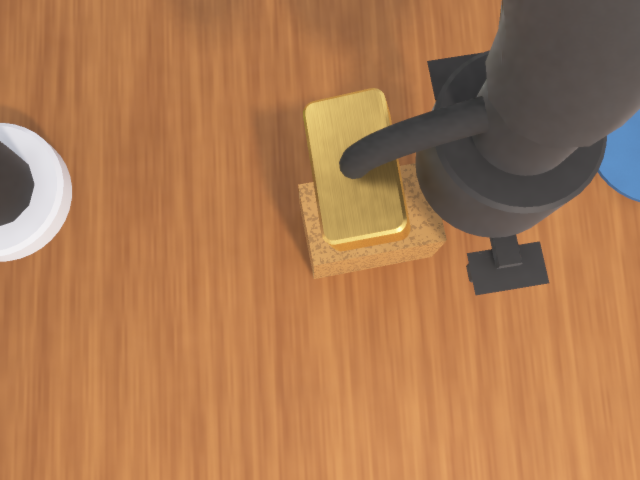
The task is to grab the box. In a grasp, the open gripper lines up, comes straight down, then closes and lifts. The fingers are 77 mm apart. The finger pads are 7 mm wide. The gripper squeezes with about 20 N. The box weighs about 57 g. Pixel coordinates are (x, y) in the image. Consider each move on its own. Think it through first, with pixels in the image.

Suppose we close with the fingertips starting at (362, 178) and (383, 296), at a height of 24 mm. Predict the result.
Way in: clear.
The fingers overlap it by 33 mm from their tips.
Width at the pads: 49 mm
Once gripped, the pads press on it head-on.
Weight: about 57 g
Center of mass: (368, 222), 2 mm horizontally from the middle of where it's gripped
The pads can hold that.
Answer: It's held firmly, and lifts cleanly.

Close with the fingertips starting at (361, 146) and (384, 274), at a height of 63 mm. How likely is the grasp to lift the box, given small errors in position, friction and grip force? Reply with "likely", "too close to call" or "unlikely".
Way in: clear.
Between the pads: nothing. They close 5 mm short of it.
Answer: unlikely

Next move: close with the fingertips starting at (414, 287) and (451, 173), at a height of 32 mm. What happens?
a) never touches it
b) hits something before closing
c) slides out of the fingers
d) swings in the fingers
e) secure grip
Way in: clear.
The fingers overlap it by 26 mm from their tips.
They meet a corner or a slope.
That's too steep for friction to hold.
Answer: c
